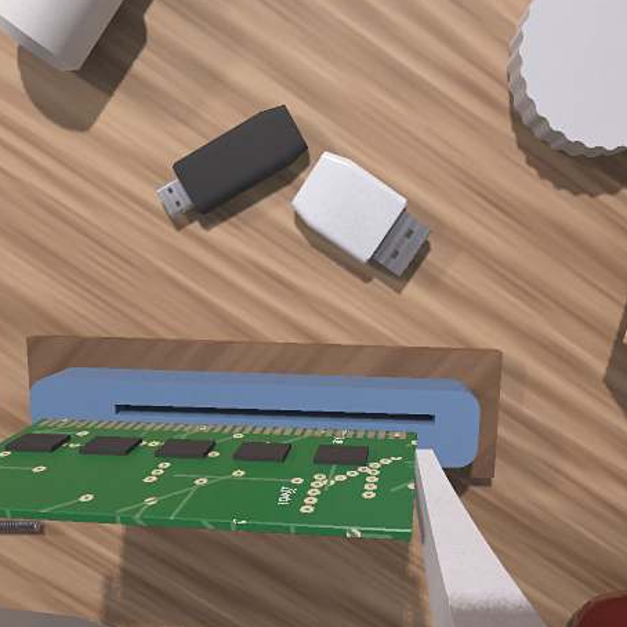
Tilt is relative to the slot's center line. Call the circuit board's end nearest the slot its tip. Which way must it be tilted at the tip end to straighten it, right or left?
left
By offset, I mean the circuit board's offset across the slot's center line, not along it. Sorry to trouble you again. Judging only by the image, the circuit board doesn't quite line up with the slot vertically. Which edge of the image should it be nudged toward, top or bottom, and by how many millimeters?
Bottom, 4.3 mm
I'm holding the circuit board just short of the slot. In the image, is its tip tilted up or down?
Up
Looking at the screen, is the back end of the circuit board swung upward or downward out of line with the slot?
downward
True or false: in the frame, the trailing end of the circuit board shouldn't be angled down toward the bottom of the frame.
True
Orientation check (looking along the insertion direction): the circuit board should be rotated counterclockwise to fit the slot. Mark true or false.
False
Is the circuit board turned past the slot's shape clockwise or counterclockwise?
counterclockwise
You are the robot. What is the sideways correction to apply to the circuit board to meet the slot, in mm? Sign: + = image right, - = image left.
+6.1 mm
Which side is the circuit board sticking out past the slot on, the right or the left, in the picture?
left
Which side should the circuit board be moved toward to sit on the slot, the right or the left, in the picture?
right
